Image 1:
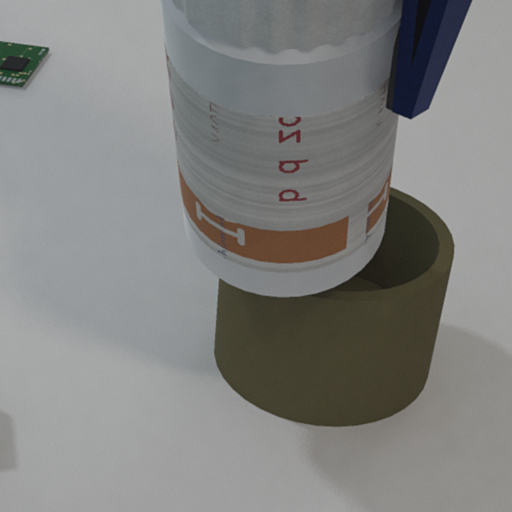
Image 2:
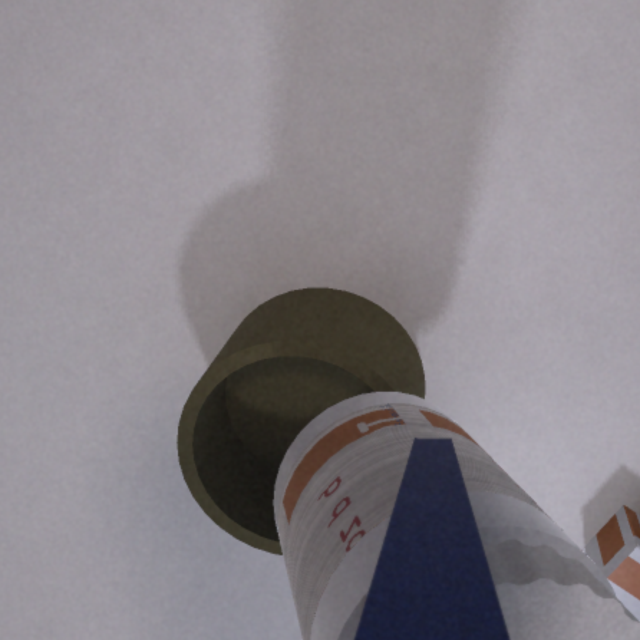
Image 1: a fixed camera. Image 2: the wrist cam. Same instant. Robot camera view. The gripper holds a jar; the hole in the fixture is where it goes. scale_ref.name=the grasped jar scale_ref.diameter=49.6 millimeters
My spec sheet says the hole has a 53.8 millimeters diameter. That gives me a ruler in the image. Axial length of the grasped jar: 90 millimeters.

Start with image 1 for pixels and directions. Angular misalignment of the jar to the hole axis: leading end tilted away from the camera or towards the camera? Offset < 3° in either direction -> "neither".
Away
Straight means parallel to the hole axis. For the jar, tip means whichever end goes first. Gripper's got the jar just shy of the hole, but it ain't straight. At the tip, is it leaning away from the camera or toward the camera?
Away
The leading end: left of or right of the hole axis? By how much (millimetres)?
14.1 mm left
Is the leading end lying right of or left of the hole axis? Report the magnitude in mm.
14.1 mm left
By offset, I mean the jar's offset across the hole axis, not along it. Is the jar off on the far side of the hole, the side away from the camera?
No
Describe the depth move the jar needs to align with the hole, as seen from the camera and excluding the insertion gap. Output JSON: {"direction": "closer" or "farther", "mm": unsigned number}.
{"direction": "farther", "mm": 16.6}
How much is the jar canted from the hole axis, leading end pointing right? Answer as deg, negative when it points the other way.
3
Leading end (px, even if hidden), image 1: (284, 219)
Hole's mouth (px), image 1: (338, 232)
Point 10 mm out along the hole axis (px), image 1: (342, 200)
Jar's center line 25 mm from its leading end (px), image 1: (285, 151)
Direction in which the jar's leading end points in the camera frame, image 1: [0.03, 0.56, 0.83]
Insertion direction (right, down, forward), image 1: [-0.07, 0.80, 0.60]
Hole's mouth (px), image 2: (297, 453)
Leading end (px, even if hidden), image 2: (377, 489)
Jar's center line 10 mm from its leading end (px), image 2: (386, 506)
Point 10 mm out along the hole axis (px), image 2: (289, 474)
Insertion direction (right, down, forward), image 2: [0.04, -0.29, 0.96]
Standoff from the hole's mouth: 12.3 mm
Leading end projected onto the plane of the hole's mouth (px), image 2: (381, 463)
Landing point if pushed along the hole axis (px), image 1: (280, 260)
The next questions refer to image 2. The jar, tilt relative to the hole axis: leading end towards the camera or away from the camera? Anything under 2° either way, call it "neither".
Away
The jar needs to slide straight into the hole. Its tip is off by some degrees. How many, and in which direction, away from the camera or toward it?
14 degrees, away from the camera.
